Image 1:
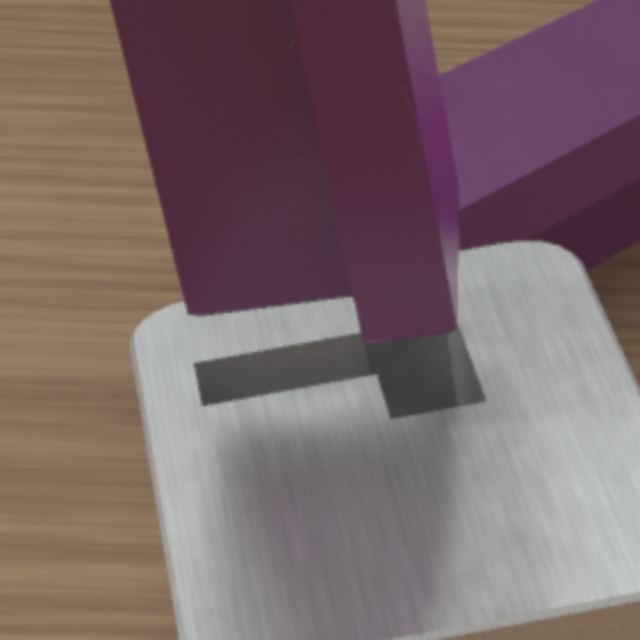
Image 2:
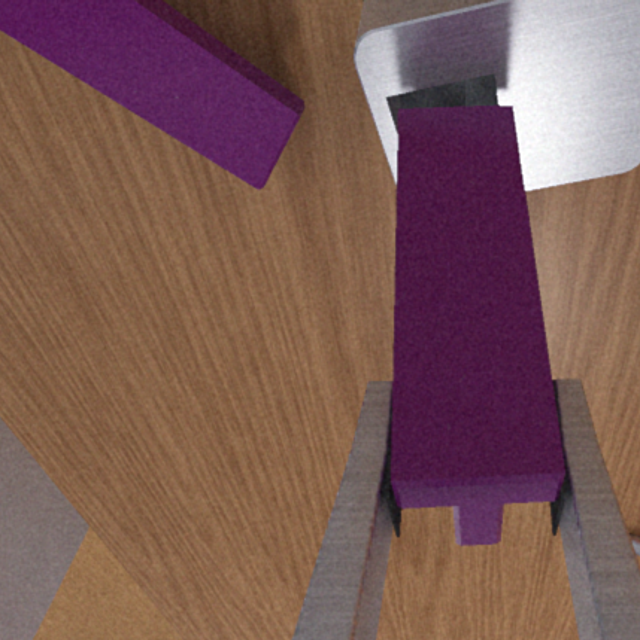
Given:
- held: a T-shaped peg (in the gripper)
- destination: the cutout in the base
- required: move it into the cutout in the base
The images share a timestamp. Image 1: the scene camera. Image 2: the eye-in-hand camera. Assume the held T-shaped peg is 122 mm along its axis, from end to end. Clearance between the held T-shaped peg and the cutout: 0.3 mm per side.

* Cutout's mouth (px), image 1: (330,360)
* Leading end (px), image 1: (326,282)
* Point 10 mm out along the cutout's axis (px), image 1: (319,289)
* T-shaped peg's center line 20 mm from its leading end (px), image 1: (295,138)
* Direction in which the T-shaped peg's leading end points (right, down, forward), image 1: [0.16, 0.80, 0.58]
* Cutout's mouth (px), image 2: (451,138)
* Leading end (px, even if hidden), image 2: (457,156)
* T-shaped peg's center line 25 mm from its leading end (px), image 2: (460,210)
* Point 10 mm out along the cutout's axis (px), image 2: (451,156)
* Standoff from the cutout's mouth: 0.0119 m
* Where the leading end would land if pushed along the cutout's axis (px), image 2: (457,134)
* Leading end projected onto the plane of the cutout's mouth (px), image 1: (339,367)
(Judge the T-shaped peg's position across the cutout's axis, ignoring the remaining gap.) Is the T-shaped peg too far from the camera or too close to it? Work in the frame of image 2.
Too close to the camera, by 1.2 mm.
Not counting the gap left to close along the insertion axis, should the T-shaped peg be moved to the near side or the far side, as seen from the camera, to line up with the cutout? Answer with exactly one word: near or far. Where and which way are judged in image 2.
far
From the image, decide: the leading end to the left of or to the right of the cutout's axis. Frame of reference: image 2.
Right
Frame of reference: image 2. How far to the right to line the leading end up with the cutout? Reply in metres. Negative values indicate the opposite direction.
-0.0019
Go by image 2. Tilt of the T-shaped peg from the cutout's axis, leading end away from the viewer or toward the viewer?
Toward
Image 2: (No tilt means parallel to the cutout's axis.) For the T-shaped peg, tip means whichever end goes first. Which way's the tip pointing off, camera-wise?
Toward the camera.
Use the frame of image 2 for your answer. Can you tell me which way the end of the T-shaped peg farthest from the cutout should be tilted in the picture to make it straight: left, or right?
Left
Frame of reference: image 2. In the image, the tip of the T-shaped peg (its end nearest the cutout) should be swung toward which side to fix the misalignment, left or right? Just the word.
right
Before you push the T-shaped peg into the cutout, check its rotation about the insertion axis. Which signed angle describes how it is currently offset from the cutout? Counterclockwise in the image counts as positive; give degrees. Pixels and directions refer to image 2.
-10.8°
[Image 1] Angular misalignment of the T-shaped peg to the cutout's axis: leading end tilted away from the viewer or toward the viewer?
Away
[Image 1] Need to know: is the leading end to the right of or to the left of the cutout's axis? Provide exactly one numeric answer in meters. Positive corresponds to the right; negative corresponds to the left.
0.0009
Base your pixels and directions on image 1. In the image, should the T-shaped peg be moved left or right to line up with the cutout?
Left
